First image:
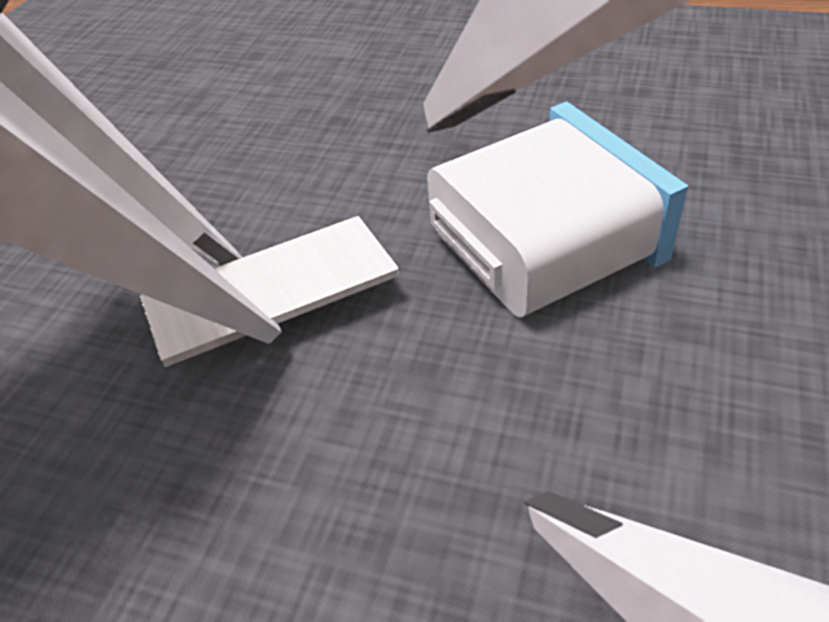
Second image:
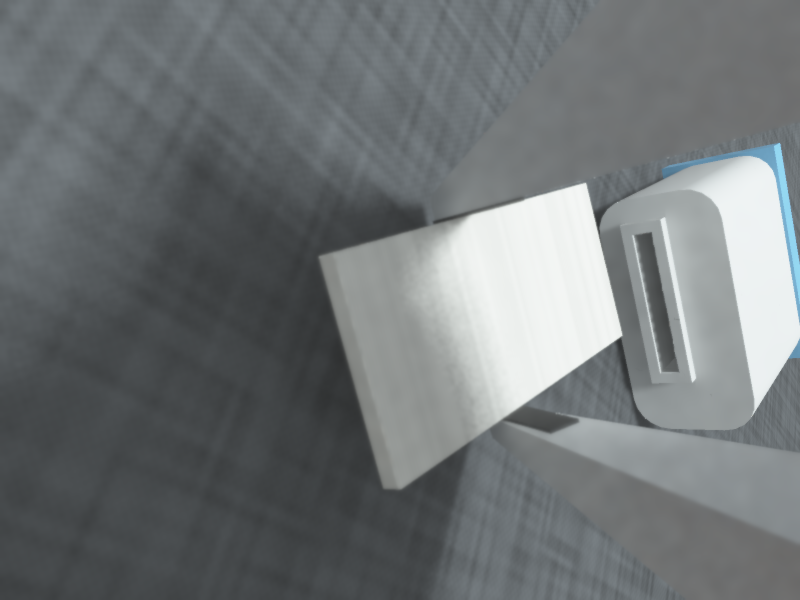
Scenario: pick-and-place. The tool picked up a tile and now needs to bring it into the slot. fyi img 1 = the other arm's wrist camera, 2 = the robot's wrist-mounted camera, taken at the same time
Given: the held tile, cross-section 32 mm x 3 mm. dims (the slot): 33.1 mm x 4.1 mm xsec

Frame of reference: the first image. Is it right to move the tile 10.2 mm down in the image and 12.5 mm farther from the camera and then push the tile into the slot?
No. That move goes the wrong way. Swing the tile's rear end 2 degrees down in the image and 2 degrees closer to the camera, pivoting on its tip. Turn it 3 degrees clockwise, as seen from its rear end. Shift the tile 10.2 mm down in the image and 12.5 mm closer to the camera. Then push it straight in.
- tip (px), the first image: [378, 244]
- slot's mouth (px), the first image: [460, 244]
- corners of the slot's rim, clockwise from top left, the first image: [433, 211], [489, 268], [489, 278], [434, 221]
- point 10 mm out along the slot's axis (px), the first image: [433, 255]
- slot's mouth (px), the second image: [656, 304]
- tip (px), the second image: [597, 261]
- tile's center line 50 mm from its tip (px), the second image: [463, 324]
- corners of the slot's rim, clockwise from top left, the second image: [633, 235], [650, 233], [678, 372], [660, 372]
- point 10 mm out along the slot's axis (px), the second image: [640, 318]
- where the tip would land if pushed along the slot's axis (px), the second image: [636, 237]
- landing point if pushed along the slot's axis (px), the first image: [435, 220]
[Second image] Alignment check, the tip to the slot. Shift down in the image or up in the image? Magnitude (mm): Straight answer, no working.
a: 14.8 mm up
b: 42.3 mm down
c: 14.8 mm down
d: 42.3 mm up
c
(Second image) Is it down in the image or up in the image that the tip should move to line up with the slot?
down
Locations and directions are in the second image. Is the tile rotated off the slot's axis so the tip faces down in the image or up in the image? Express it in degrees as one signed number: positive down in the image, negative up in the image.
3
